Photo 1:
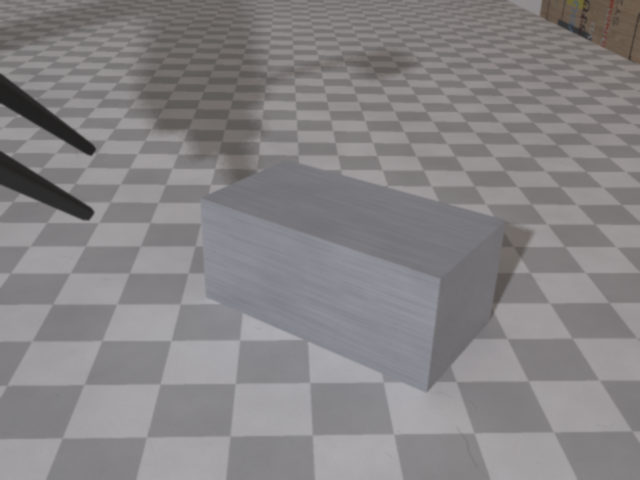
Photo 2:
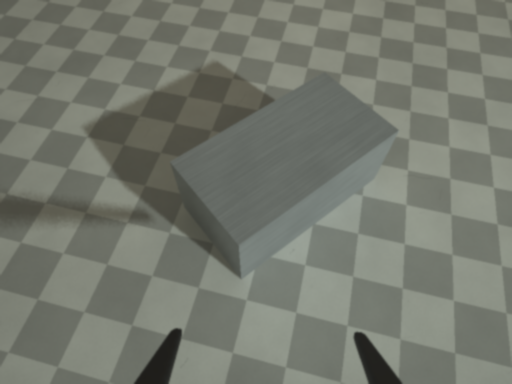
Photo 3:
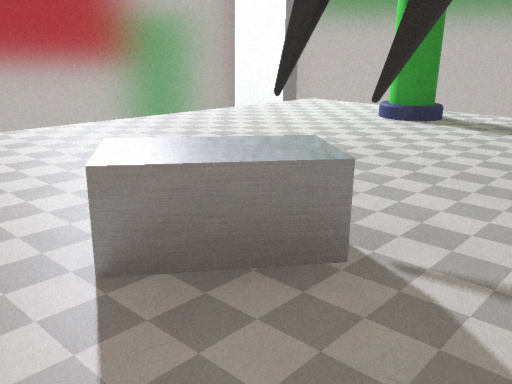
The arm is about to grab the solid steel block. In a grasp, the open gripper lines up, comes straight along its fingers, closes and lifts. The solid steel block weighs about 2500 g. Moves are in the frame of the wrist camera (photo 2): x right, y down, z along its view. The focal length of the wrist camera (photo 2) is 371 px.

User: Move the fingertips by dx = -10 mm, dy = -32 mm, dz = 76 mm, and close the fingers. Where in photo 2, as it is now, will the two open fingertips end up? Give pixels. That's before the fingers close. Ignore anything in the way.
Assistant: [190, 224] and [300, 226]

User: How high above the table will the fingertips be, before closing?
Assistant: 17 mm

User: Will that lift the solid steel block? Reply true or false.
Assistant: false

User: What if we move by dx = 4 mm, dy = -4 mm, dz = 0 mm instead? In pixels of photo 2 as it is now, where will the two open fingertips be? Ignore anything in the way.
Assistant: [193, 321] and [365, 324]

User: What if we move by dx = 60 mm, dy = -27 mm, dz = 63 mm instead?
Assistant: [319, 236] and [436, 238]

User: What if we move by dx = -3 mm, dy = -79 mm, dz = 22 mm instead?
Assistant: [184, 125] and [331, 127]

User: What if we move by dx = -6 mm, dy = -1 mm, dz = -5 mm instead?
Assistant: [161, 336] and [339, 339]

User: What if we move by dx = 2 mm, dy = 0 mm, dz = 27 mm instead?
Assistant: [198, 308] and [340, 311]

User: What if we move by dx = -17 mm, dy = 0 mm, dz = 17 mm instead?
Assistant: [148, 316] and [300, 319]

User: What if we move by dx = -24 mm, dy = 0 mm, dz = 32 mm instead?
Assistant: [141, 305] and [280, 308]

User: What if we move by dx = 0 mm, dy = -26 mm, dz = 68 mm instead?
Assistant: [207, 236] and [321, 239]
